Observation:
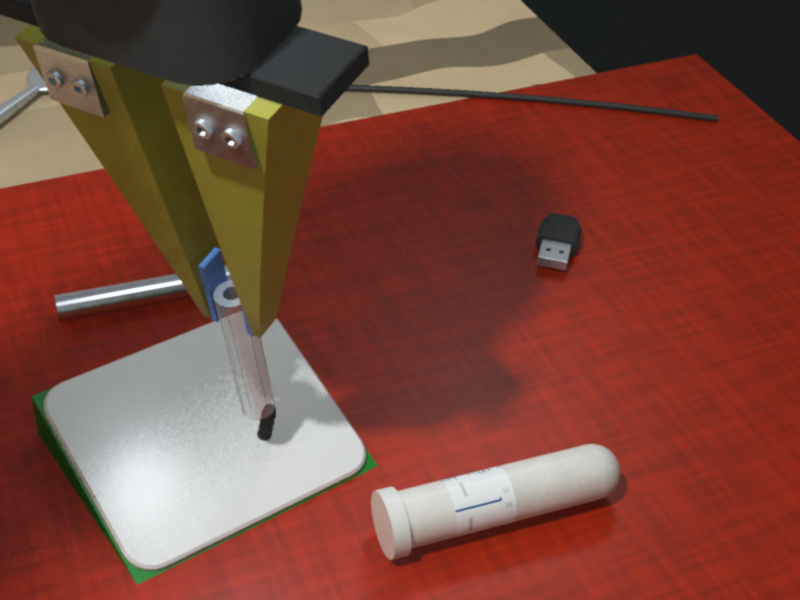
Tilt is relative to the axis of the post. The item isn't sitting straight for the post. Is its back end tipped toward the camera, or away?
Away
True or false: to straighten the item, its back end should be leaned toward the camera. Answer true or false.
true
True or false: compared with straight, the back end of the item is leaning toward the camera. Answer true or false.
false
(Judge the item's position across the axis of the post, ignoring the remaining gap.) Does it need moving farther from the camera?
Yes.
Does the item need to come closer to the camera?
No.
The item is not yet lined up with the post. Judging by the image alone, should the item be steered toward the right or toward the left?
Toward the right
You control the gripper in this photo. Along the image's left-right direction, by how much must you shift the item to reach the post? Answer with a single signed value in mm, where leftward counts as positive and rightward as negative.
-4 mm
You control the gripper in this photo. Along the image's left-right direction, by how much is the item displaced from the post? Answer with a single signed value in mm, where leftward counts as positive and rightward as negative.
+4 mm
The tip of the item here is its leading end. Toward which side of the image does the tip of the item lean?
Right
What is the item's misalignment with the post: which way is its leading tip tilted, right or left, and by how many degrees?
Right, 15.1 degrees
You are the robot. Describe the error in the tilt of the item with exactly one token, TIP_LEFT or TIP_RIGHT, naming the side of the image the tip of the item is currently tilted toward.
TIP_RIGHT
